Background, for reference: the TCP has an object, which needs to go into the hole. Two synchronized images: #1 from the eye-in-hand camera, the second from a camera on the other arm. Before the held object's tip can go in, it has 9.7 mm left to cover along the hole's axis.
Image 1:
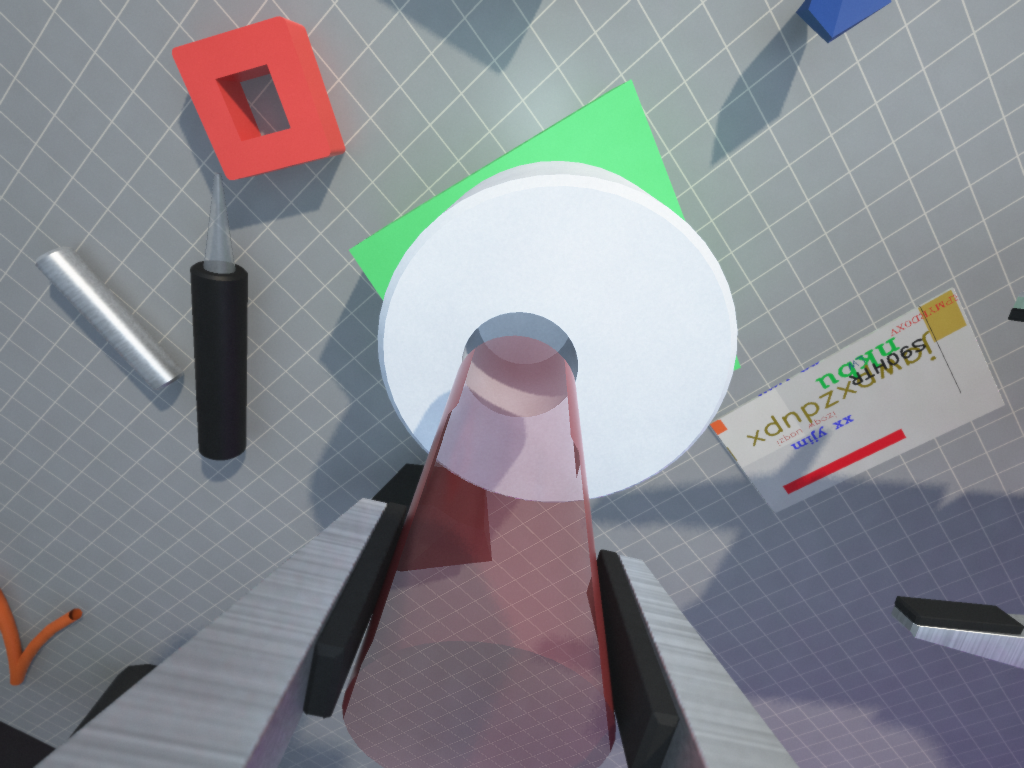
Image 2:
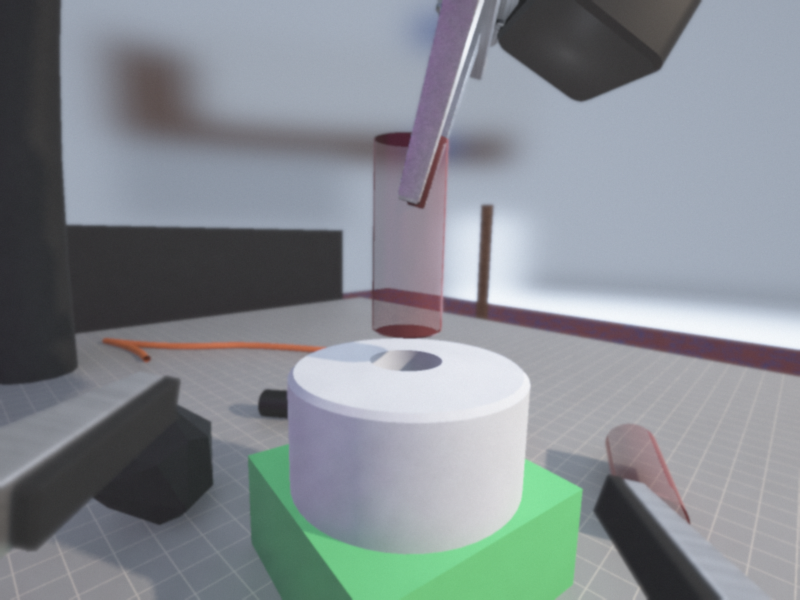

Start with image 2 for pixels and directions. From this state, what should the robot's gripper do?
It's lined up and straight, so slide it straight in.
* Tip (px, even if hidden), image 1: (515, 389)
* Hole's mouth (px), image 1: (519, 367)
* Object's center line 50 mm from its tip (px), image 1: (489, 621)
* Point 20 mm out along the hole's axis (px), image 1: (514, 417)
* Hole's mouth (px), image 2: (406, 359)
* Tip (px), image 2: (406, 331)
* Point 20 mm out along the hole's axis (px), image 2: (407, 300)
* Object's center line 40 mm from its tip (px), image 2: (409, 207)
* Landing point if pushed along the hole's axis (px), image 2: (406, 359)
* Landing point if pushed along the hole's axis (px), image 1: (517, 367)
